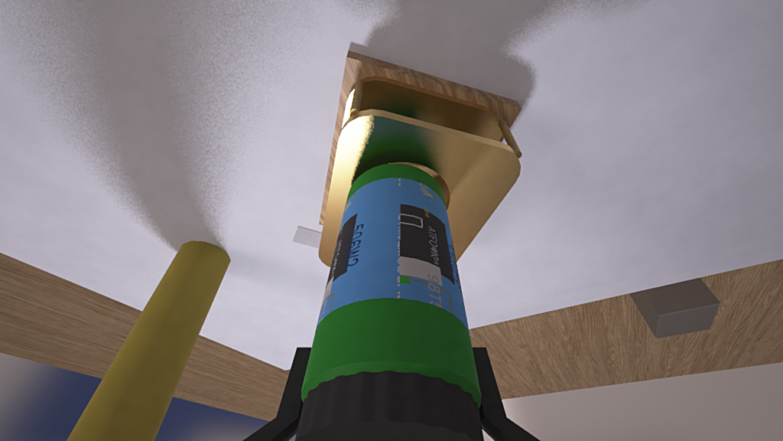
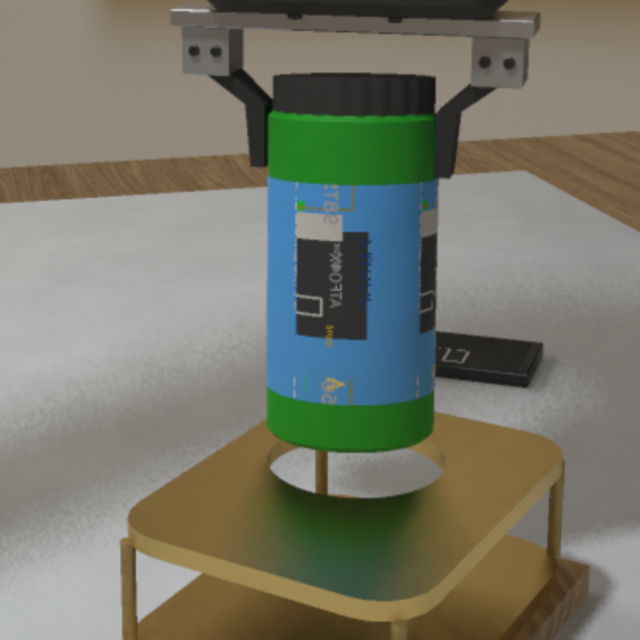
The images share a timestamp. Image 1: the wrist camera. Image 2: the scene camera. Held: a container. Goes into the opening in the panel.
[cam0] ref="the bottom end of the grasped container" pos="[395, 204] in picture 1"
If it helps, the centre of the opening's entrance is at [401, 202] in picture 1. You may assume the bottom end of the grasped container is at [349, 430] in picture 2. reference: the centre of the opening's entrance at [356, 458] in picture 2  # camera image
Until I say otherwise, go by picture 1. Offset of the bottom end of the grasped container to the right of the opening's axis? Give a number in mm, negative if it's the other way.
-3.4
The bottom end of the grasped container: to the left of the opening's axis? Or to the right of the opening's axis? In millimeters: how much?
left, 3.4 mm
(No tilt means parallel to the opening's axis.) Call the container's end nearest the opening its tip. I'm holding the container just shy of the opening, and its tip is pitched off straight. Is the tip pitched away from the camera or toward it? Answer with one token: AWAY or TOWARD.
AWAY
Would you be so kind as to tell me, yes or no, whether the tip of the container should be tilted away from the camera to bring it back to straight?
No
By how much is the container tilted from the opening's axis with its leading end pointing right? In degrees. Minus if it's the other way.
1
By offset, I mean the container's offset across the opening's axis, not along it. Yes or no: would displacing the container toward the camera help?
No
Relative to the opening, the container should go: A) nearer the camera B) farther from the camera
B
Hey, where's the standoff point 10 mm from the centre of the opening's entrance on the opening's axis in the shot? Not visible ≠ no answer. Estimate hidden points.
[401, 213]
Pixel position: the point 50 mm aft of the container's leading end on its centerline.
[394, 265]
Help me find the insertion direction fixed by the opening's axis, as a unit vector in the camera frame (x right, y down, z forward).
[0.00, -0.72, 0.69]
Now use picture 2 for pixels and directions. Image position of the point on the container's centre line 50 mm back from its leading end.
[351, 292]
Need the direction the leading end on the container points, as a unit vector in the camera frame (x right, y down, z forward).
[0.00, 0.99, 0.11]
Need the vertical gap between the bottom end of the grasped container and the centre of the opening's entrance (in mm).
8.1 mm
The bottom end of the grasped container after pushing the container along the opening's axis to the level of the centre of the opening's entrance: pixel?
[349, 451]
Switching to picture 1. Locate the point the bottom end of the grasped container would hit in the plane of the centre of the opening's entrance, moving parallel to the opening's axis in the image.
[395, 196]
